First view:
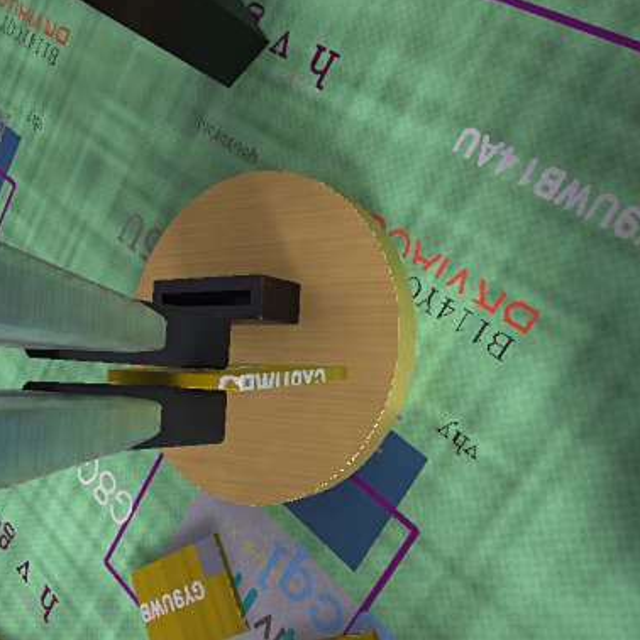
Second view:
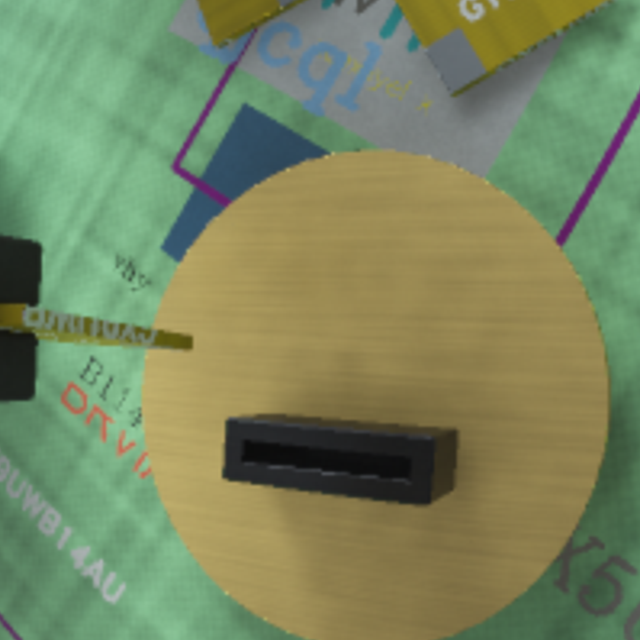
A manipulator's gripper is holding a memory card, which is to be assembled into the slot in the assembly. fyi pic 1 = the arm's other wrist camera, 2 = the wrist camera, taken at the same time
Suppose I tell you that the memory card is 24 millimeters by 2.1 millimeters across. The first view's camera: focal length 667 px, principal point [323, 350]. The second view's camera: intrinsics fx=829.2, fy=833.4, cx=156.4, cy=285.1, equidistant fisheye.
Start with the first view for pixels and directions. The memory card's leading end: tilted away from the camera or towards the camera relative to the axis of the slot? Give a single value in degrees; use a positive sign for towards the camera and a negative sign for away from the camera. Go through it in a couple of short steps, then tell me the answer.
Leading end at [288, 370]
30 mm back along its center line: [178, 378]
If it were straight, that would be at [170, 366]
The difference has a component of 9.5 px towards the camera
At about 5.21 px/mm, that's 9.5 / 5.21 = 1.8 mm
Its rear end leans asin(1.8 / 30) = 3° that way, so its leading end points away from the camera
=> -3

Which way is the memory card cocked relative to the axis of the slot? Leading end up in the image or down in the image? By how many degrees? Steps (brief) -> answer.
Leading end at [288, 370]
30 mm back along its center line: [178, 378]
If it were straight, that would be at [170, 366]
The difference has a component of 10.9 px down in the image
At about 7.02 px/mm, that's 10.9 / 7.02 = 1.6 mm
Its rear end leans asin(1.6 / 30) = 3° that way, so its leading end points up in the image
=> up, 3 deg

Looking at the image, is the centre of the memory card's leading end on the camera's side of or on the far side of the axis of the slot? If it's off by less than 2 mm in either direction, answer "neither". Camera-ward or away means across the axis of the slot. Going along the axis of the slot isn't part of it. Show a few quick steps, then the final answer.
The first view: leading end at [288, 370], slot at [203, 298]
The second view: leading end at [124, 339], slot at [322, 460]
Let g be the gap along the axis, d the offset away from the first view's camera, and s the offset downward in the first view
s ≈ 12.3 mm
In the first view it looks -17.0 mm out along the axis: 0.67 g + 0.74 d - 0.05 s = -17.0
In the second view it looks 23.1 mm out along the axis: 0.39 g - 0.84 d - 0.38 s = 23.1
Solving: g = 8.0 mm, d = -29.4 mm
=> camera's side
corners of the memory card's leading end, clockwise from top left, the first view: [234, 363], [348, 366], [348, 379], [234, 374]
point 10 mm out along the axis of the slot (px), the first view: [169, 292]
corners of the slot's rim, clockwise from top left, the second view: [242, 440], [410, 458], [408, 481], [241, 461]
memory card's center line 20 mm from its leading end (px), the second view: [25, 324]
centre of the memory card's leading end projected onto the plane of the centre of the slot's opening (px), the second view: [155, 341]
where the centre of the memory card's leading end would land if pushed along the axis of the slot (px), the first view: [312, 371]

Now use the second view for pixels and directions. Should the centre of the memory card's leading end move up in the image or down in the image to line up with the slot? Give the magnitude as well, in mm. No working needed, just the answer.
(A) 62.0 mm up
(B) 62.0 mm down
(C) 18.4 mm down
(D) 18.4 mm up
C

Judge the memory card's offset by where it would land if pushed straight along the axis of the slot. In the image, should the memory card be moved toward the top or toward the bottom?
Bottom
